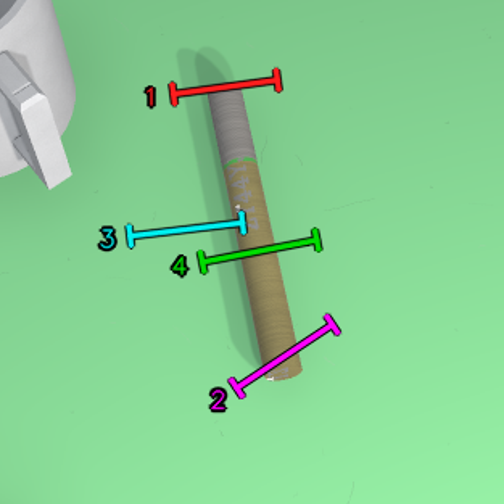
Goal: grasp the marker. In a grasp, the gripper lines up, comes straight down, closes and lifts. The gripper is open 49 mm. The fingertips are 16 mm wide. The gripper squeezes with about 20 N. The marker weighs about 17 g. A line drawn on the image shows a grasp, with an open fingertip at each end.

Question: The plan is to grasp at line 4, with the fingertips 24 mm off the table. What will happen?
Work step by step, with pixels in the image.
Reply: Open fingertips: (202, 262) and (316, 239)
Way in: clear.
Between the pads: nothing. They close 8 mm short of it.
Answer: The fingers miss it, and close on air.
